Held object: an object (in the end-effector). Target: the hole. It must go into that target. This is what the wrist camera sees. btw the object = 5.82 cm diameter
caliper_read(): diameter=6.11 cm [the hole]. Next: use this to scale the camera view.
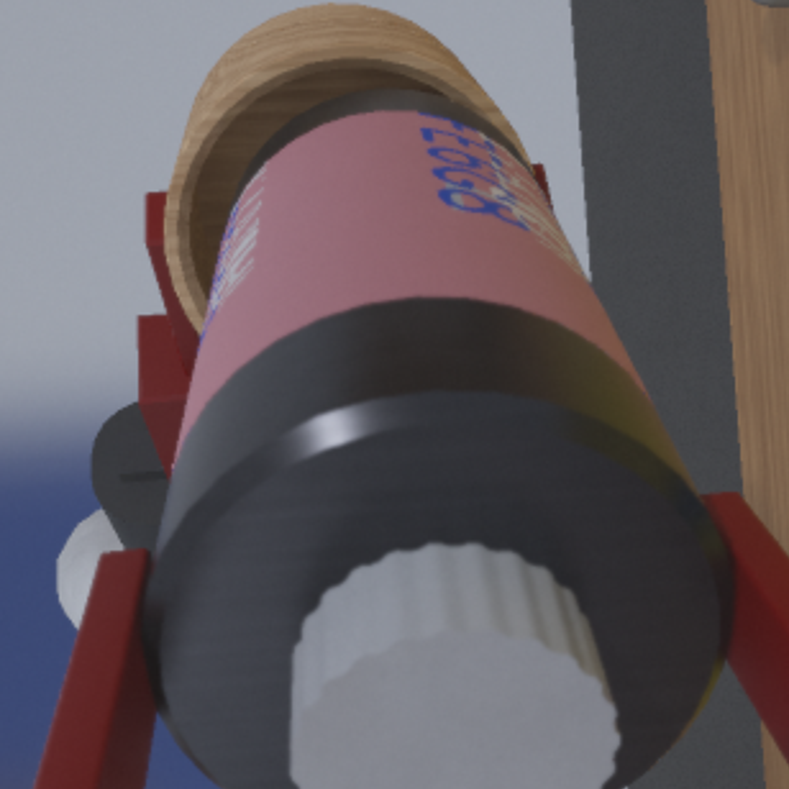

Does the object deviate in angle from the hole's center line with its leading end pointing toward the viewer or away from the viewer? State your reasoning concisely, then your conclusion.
If it were straight, the object would be seen about 19° from end-on
It's seen about 21° from end-on
Its tail end leans 21 - 19 = 2° away from the viewer, so its leading end points toward the viewer
Answer: toward
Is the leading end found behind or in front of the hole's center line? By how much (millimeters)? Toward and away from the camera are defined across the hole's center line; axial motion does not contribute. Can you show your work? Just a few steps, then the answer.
Leading end at [388, 249], hole at [356, 241]
Gap along the axis ≈ 4.5 mm
Pushed straight in, it lands at [385, 241]
Its miss has a component of 7.0 px away from the viewer
Scale that way ≈ 5.22 px/mm
Offset = 7.0 / 5.22 = 1.3 mm
Answer: behind, 1.3 mm
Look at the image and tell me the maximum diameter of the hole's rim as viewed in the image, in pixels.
331 px
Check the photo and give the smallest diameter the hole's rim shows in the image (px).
318 px
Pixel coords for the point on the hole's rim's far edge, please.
[393, 385]
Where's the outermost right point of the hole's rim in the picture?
[517, 202]
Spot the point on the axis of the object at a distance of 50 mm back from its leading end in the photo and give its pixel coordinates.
[405, 375]
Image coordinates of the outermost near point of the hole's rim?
[314, 75]
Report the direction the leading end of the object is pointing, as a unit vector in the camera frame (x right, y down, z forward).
[-0.07, -0.52, 0.85]
